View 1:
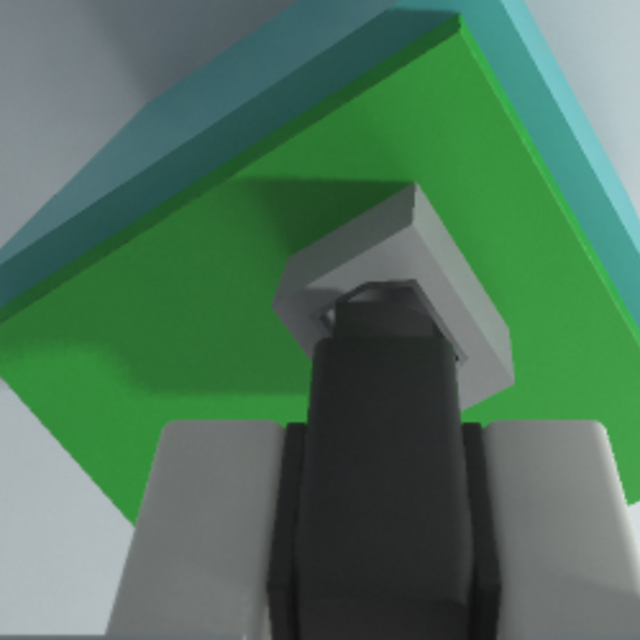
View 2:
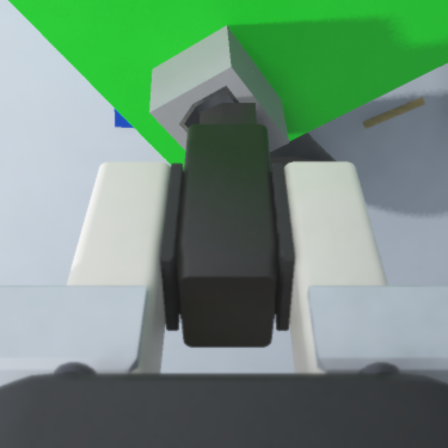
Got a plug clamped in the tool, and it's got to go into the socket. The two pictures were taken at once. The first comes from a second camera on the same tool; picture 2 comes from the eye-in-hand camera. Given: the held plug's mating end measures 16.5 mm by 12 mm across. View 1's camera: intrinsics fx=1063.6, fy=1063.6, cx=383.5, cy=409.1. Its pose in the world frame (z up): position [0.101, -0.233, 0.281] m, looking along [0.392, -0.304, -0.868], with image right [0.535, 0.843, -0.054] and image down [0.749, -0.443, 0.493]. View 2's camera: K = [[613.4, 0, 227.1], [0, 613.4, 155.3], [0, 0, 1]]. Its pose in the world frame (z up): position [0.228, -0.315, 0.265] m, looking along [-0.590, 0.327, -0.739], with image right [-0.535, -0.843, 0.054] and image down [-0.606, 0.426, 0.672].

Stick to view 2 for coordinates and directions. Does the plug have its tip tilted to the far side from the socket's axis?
yes
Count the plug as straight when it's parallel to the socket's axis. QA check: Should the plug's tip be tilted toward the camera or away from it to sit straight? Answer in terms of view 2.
The tip should be tilted 7° toward the camera.
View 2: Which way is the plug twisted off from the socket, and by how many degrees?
Clockwise, 33°
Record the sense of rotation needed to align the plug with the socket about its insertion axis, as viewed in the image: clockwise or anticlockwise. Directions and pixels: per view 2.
anticlockwise
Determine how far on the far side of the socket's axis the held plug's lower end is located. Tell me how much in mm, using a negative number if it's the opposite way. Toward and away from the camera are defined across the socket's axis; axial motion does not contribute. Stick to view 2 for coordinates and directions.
-0.2
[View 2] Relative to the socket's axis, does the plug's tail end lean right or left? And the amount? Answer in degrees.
3° left
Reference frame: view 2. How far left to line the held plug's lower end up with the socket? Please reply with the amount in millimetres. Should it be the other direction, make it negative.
1.3
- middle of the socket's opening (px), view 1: (394, 345)
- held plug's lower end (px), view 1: (383, 355)
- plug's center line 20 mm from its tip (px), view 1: (383, 451)
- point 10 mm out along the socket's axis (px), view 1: (390, 381)
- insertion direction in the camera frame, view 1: [0.05, -0.49, 0.87]
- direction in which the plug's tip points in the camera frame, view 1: [0.00, -0.59, 0.81]
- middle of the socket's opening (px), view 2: (221, 128)
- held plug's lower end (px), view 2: (227, 133)
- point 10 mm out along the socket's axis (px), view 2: (223, 157)
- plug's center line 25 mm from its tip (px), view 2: (227, 206)
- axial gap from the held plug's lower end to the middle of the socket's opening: 2.3 mm
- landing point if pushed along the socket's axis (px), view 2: (227, 126)
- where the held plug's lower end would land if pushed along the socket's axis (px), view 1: (384, 347)
